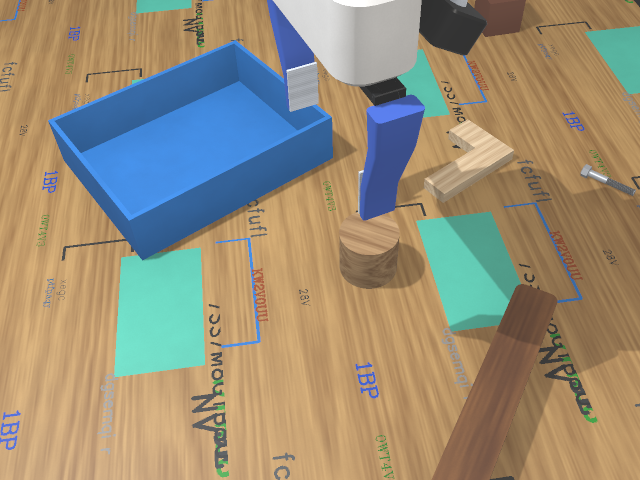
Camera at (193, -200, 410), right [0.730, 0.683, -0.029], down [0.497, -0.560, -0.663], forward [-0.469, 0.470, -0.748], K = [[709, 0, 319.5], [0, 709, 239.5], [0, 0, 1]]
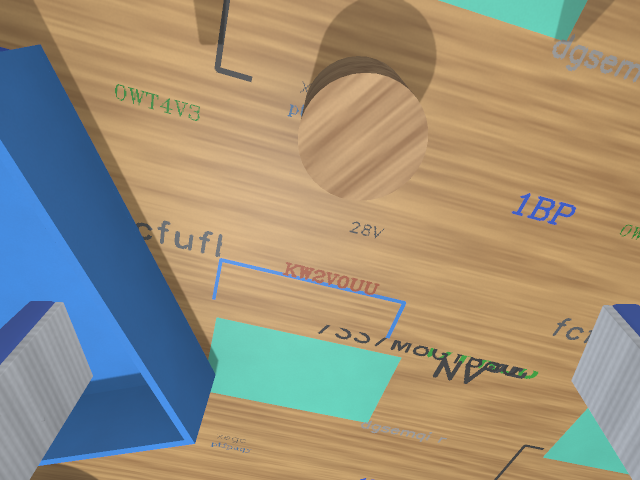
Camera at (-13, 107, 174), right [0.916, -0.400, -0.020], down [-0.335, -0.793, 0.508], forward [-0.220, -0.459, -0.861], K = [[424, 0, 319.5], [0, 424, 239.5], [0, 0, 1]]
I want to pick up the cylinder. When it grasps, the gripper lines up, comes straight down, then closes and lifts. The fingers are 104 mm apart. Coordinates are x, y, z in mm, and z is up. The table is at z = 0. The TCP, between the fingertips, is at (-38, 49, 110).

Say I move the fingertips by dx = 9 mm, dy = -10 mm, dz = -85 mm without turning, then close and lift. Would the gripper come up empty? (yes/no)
yes

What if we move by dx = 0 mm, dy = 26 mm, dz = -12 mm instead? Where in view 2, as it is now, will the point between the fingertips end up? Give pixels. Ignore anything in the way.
(279, 211)

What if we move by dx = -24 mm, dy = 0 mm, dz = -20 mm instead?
(242, 313)
